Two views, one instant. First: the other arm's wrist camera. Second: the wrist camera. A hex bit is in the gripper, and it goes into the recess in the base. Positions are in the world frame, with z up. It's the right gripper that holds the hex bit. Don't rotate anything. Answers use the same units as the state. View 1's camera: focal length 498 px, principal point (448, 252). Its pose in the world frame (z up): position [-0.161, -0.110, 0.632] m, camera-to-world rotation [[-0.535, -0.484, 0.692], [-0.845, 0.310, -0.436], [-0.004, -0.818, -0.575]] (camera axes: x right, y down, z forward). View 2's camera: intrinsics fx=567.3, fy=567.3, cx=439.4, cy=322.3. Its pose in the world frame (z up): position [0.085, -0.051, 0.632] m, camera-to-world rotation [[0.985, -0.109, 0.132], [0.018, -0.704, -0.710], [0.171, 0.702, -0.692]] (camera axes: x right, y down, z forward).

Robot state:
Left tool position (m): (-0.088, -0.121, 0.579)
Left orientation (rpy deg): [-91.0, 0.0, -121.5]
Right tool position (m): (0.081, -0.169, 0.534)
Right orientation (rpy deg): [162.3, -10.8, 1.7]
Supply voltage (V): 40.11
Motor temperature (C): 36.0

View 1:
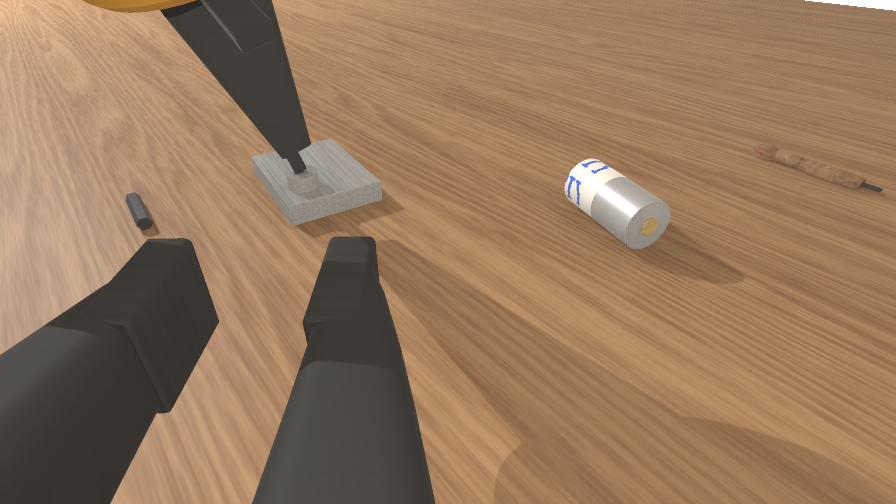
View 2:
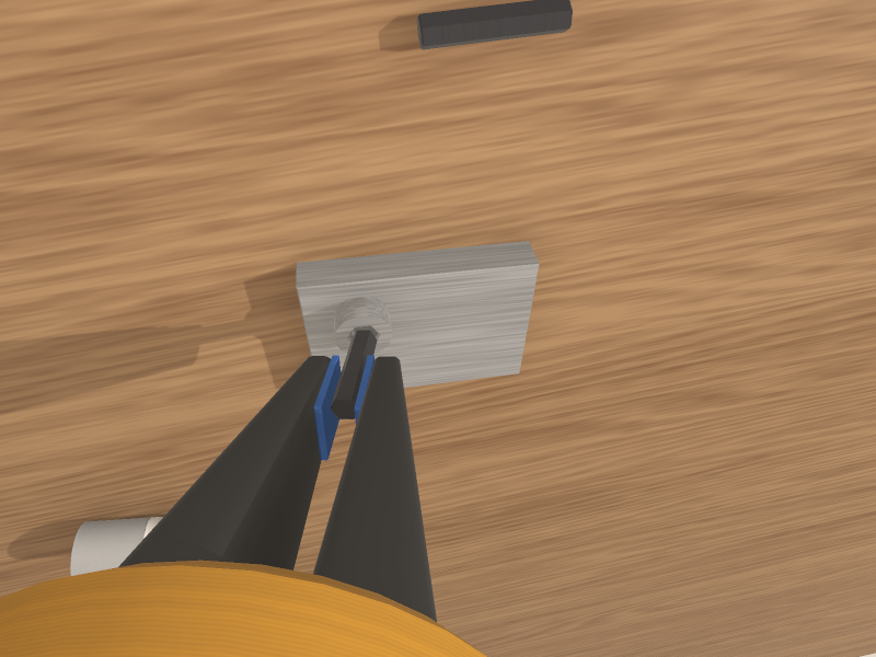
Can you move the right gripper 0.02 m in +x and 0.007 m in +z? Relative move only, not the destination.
(0.020, 0.000, 0.007)
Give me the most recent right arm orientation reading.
[162.3, -10.8, 1.7]
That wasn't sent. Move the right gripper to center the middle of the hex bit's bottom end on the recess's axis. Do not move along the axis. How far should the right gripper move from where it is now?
(0.000, 0.000, 0.000)
